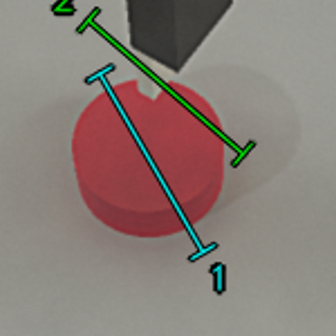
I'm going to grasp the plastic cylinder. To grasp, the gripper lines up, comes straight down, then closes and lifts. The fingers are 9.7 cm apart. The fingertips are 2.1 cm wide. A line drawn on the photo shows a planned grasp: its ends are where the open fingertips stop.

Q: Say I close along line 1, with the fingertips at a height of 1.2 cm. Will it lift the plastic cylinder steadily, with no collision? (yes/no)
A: yes
